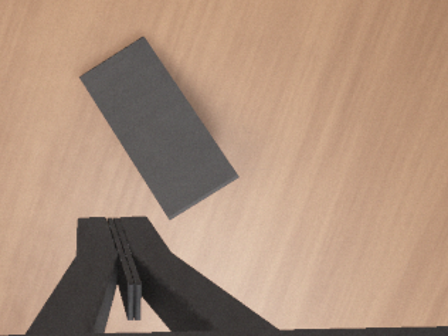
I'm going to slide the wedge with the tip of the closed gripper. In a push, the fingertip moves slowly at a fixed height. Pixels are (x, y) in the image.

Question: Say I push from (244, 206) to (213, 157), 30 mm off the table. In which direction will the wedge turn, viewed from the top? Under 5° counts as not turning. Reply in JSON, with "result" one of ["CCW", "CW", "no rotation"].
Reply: {"result": "CCW"}
